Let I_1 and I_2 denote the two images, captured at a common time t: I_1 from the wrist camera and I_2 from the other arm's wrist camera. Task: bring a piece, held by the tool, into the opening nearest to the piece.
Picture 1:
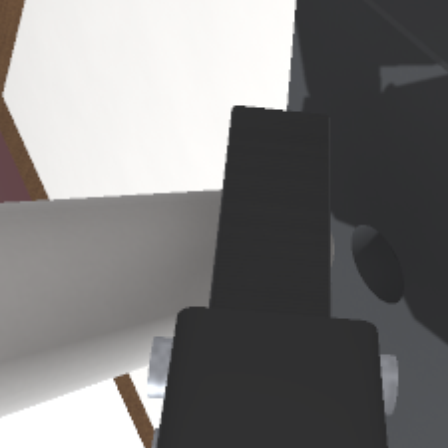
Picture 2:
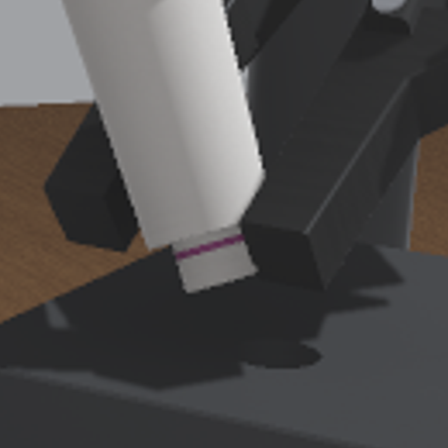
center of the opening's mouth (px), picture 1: (376, 264)
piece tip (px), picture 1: (305, 245)
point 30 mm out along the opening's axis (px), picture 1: (191, 356)
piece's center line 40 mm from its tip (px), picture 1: (41, 298)
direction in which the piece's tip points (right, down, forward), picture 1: [0.65, -0.10, 0.75]
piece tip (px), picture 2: (225, 281)
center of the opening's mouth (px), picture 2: (275, 353)
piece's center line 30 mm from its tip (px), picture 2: (160, 59)
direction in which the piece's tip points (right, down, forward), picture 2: [0.28, 0.96, 0.06]
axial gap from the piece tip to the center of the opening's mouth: 10.1 mm
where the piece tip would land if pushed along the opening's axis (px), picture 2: (222, 354)
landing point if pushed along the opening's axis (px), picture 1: (364, 217)

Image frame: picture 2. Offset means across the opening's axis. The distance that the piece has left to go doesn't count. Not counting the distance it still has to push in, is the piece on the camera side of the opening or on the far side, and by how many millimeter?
On the camera side, 1.4 mm.

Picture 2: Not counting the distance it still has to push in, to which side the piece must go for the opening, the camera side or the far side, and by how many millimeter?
To the far side, 1.4 mm.

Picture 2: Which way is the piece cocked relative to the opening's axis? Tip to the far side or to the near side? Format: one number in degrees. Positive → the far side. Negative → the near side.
-14.1

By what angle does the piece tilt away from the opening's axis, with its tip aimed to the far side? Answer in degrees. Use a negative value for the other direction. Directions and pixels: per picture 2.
-14.1

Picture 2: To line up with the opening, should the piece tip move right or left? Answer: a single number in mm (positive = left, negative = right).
-7.1

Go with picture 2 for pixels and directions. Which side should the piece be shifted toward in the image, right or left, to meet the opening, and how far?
Right, 7.1 mm

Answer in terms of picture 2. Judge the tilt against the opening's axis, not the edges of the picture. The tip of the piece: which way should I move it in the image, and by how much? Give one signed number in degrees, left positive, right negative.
19.5°

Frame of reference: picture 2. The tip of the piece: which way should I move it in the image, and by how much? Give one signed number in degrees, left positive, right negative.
19.5°

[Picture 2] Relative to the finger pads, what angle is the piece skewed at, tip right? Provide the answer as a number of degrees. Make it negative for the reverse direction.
23.8

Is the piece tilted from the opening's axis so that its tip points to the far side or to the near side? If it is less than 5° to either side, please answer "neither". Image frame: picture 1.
far side
